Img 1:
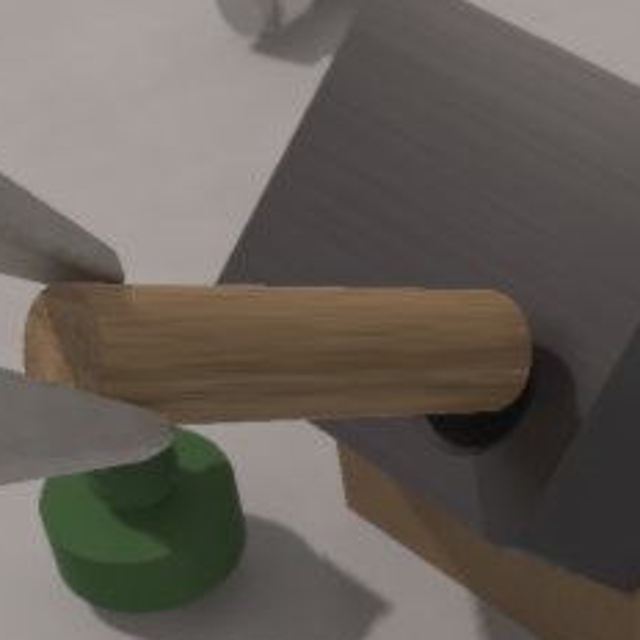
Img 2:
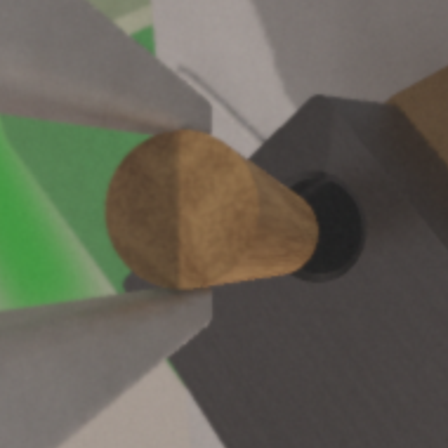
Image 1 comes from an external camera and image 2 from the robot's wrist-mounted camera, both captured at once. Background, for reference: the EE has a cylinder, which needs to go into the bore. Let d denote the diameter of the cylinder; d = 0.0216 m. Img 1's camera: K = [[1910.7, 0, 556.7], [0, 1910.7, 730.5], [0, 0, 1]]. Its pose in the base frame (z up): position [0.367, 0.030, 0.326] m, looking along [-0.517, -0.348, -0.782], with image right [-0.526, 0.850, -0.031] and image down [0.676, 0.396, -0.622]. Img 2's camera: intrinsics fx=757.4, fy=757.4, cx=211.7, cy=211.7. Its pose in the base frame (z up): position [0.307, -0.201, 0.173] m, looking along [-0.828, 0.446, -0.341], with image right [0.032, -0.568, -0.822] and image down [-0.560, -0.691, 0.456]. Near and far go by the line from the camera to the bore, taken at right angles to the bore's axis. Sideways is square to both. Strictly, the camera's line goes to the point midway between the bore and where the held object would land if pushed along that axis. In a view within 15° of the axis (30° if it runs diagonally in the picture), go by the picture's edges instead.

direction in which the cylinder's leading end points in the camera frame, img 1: [0.68, -0.15, 0.72]
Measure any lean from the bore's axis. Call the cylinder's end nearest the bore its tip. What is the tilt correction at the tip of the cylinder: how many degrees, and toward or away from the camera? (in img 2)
21° toward the camera
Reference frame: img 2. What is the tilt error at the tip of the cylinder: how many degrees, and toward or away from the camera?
21° away from the camera
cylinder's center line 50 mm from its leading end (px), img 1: [272, 354]
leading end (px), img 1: [488, 350]
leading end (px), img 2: [274, 232]
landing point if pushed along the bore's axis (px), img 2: [285, 229]
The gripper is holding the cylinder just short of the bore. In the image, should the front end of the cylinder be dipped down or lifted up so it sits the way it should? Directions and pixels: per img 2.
up
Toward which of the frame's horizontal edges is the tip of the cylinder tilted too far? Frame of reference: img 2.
Toward the bottom edge
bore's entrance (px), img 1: [471, 381]
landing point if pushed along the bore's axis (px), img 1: [504, 359]
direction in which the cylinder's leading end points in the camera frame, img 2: [0.22, 0.06, 0.97]
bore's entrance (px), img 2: [313, 226]
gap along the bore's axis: 6.1 mm
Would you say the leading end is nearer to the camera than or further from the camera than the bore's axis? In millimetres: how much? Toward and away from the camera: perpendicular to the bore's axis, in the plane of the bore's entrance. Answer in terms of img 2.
further, 7.7 mm
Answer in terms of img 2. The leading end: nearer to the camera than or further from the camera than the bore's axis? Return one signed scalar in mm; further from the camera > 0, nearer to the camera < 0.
+7.7
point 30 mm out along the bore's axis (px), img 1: [383, 337]
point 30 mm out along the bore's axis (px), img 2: [255, 239]
